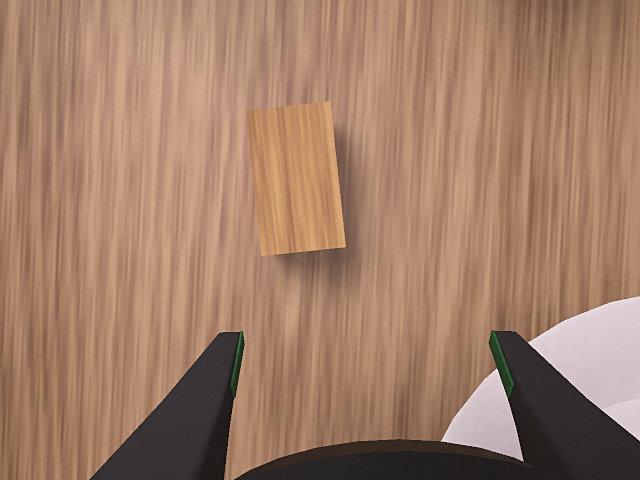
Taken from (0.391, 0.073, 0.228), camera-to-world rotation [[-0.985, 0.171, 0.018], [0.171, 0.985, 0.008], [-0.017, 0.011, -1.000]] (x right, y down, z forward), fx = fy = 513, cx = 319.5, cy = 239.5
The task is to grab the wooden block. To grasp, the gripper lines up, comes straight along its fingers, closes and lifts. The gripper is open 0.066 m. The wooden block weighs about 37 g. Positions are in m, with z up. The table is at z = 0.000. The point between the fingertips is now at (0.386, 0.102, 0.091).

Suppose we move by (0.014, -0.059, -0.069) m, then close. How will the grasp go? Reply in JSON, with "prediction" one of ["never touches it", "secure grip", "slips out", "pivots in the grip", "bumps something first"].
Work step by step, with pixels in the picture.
Open fingertips: (213, 165) and (377, 164)
Their height above the table: 0.021 m
Way in: clear.
The fingers overlap it by 0.018 m from their tips.
Width at the pads: 0.032 m
Once gripped, the pads press on it about 5° from head-on.
Weight: about 37 g
Center of mass: (298, 183)
The pads can hold that.
Answer: {"prediction": "secure grip"}

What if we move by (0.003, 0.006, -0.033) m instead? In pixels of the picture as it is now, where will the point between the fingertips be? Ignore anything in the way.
(353, 335)

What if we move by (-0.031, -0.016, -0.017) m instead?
(455, 256)

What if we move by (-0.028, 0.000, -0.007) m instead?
(464, 314)
